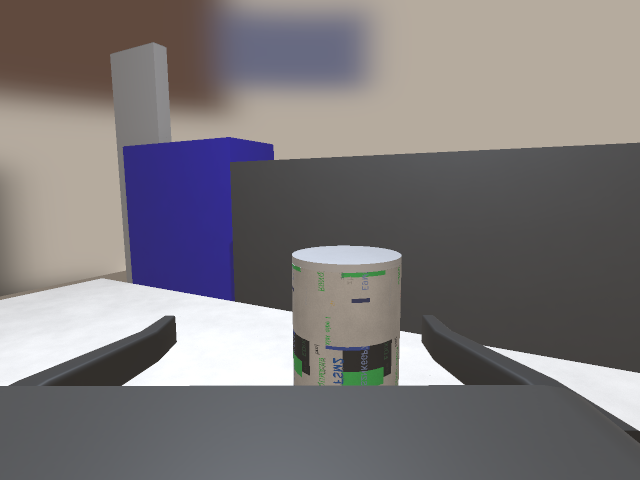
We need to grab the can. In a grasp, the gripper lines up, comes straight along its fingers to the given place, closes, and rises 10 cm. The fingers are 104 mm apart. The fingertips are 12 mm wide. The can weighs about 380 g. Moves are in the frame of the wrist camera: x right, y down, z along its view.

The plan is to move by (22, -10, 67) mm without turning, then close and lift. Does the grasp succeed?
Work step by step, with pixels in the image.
Open fingertips: (254, 287) and (427, 286)
Their height above the table: 96 mm
Way in: clear.
The fingers overlap it by 3 mm from their tips.
They only catch its edge, so the first finger pushes it aside.
Answer: No.
